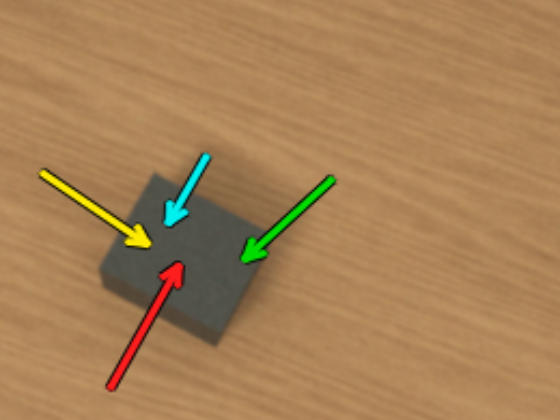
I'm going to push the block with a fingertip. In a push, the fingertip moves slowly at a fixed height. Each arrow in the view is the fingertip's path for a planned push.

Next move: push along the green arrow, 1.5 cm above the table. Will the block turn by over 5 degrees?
Yes
